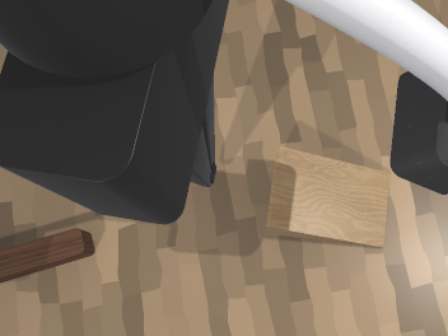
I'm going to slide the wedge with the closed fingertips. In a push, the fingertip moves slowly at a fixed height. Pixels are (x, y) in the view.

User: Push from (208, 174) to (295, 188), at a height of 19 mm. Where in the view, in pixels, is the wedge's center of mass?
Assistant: (314, 198)

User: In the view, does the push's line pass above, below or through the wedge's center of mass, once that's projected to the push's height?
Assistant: Through it

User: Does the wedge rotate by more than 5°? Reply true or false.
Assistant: false
